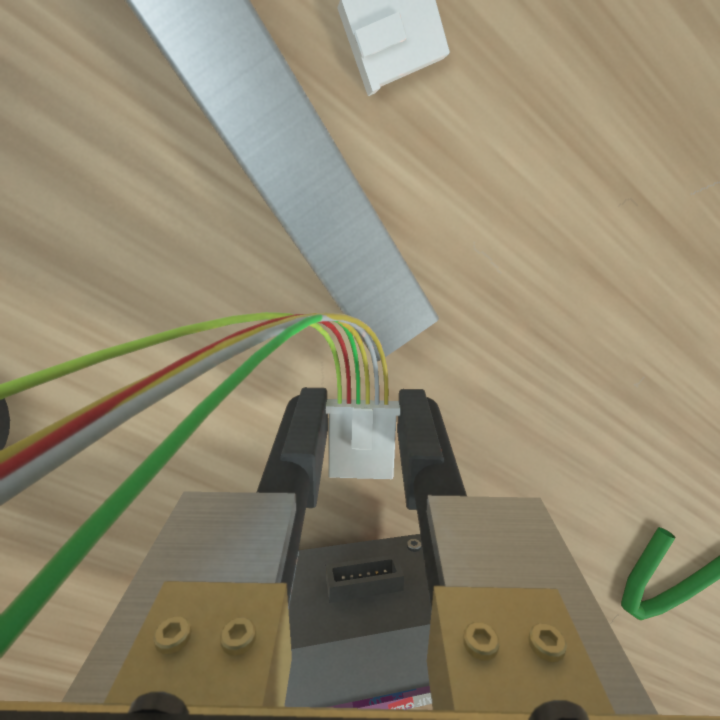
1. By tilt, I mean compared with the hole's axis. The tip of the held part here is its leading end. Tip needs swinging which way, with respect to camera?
Away from the camera.
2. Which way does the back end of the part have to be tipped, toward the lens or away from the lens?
Toward the lens
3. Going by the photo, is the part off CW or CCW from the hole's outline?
It's off 12° CW.
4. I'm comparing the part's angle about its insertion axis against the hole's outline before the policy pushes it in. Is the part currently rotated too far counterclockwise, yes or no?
No.
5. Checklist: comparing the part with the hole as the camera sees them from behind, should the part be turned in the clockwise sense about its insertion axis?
No
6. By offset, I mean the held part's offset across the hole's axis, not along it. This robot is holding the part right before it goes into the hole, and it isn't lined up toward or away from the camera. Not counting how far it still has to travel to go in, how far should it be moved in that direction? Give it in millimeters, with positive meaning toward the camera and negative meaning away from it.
+6 mm
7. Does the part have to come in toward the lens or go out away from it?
in
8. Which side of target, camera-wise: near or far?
Far.
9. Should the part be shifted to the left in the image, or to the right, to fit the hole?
It should be shifted to the right.
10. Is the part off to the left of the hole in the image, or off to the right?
It's off to the left.
